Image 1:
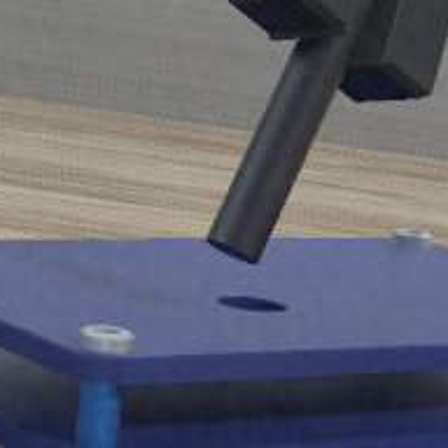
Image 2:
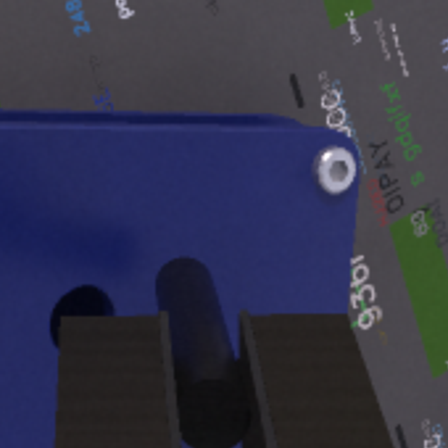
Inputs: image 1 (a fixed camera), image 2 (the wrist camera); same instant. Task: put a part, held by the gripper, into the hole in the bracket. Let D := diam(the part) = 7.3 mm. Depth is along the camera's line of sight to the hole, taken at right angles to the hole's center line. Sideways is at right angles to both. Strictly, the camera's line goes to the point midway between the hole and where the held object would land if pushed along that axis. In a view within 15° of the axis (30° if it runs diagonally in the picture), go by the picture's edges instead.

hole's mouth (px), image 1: (251, 303)
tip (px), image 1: (231, 251)
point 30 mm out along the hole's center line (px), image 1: (278, 72)
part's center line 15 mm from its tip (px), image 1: (280, 144)
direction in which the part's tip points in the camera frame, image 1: [-0.42, 0.91, -0.02]
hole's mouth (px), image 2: (83, 321)
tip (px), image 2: (184, 285)
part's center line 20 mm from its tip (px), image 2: (196, 342)
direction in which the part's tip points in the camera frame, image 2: [-0.01, -0.10, 1.00]
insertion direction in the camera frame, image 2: [-0.45, -0.08, 0.89]
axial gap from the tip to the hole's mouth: 8.3 mm
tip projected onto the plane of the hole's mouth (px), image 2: (152, 268)
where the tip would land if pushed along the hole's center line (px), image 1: (224, 316)
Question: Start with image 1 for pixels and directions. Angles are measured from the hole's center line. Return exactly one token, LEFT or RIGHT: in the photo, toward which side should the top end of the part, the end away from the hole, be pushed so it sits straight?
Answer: LEFT
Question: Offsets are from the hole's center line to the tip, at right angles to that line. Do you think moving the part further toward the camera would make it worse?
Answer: Yes
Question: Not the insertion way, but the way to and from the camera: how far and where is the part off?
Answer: 10.9 mm too close to the camera
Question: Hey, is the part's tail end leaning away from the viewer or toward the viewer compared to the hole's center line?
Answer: away
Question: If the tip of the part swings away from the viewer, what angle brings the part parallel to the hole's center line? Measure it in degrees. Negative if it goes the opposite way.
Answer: 19
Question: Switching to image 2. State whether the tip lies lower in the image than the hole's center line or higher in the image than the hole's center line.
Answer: higher
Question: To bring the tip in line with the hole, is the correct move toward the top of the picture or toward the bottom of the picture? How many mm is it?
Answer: 10.2 mm down
